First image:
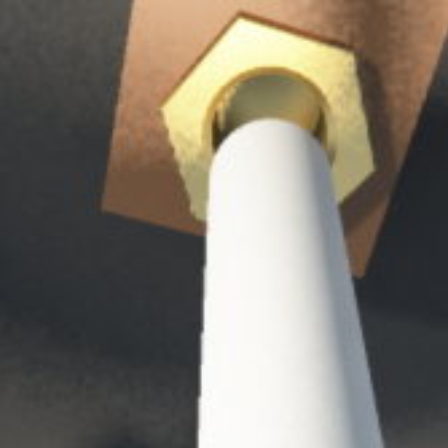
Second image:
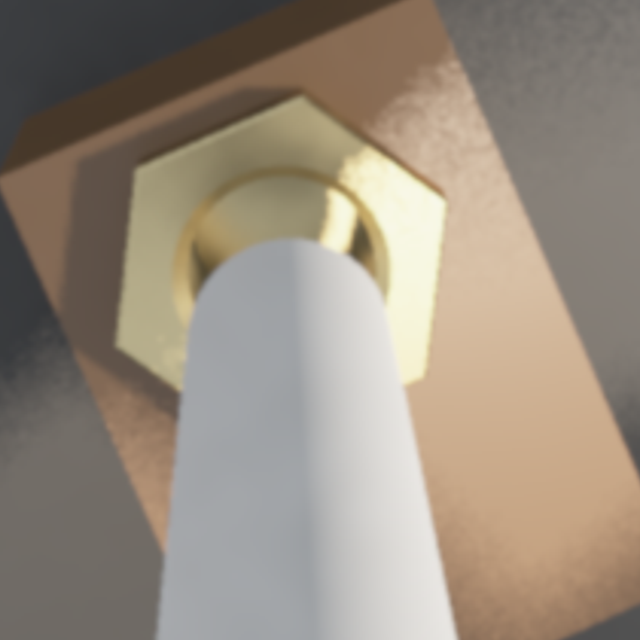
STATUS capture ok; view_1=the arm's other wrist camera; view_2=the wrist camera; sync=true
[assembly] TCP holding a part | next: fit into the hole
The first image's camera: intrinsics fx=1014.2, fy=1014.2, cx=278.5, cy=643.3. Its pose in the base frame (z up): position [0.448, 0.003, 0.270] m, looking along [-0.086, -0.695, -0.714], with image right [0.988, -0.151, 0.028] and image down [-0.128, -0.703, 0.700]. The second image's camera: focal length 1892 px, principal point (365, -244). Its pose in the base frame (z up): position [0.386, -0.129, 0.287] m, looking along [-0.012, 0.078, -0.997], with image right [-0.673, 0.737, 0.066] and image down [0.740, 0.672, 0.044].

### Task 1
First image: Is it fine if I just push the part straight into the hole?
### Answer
Yes. It's lined up and straight, so guide it straight in.
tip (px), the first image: (270, 185)
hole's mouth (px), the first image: (269, 141)
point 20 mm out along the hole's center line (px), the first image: (272, 175)
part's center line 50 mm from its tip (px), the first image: (279, 303)
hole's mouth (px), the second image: (282, 274)
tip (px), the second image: (289, 338)
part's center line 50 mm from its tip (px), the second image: (299, 527)
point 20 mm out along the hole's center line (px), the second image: (286, 326)
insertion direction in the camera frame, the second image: [-0.07, -0.04, 1.00]
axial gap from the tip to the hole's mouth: 24.9 mm
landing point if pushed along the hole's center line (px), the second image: (284, 272)
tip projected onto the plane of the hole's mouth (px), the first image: (268, 141)
